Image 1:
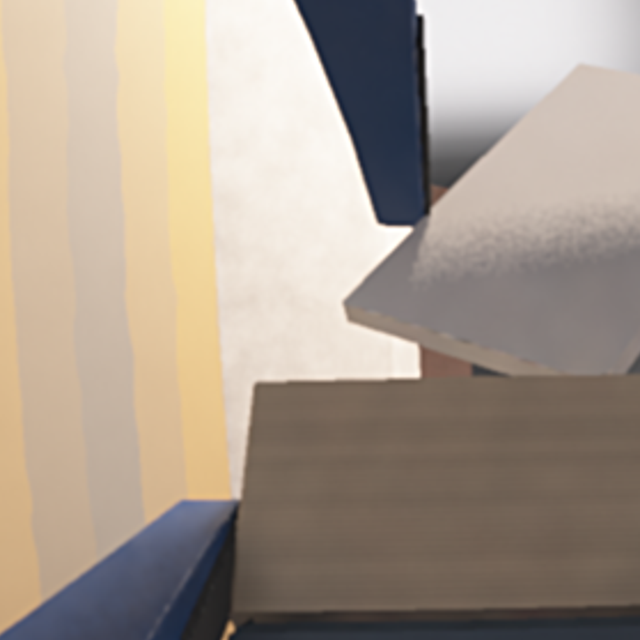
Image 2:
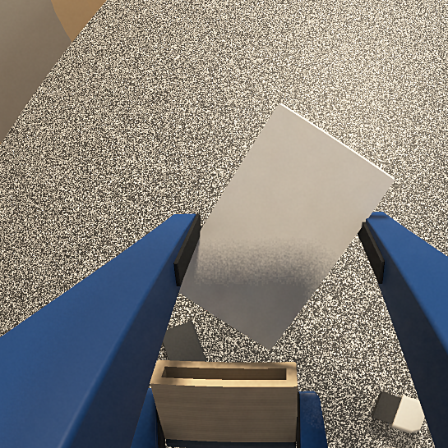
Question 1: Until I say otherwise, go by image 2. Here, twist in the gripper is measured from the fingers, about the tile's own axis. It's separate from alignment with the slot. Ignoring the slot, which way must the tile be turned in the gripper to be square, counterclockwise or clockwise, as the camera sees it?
It must be turned counterclockwise in the gripper.
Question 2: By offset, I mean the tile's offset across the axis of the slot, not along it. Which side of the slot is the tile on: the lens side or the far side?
the far side
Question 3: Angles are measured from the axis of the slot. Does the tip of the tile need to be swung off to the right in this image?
Yes.
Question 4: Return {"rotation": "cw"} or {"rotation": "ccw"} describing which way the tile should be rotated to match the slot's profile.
{"rotation": "ccw"}
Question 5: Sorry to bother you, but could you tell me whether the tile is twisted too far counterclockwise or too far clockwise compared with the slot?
Clockwise
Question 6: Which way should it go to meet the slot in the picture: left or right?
Left
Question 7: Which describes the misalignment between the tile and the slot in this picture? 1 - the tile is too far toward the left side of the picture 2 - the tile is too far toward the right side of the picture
2
